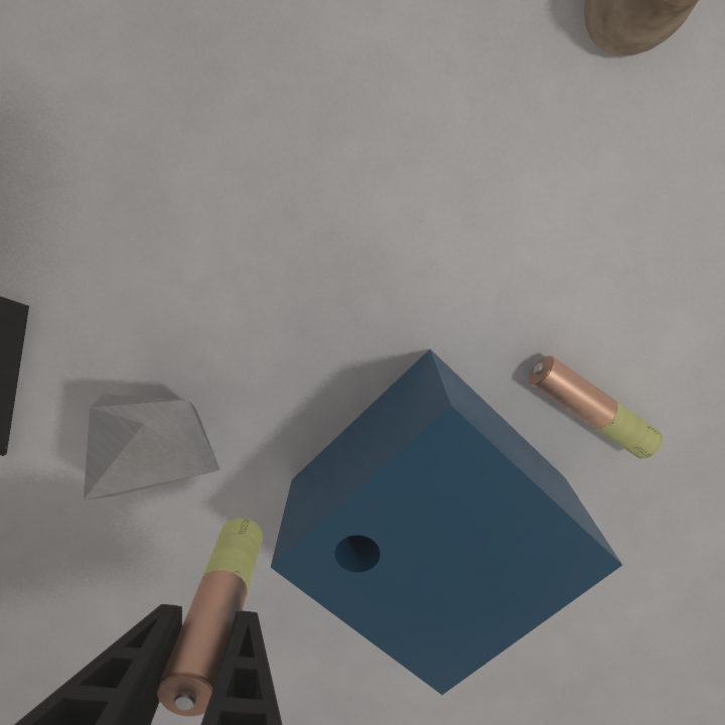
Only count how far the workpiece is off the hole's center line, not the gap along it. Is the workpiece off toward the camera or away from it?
toward
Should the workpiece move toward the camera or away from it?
away
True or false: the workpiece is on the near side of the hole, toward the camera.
True
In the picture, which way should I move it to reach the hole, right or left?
right
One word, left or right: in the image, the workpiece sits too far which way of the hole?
left
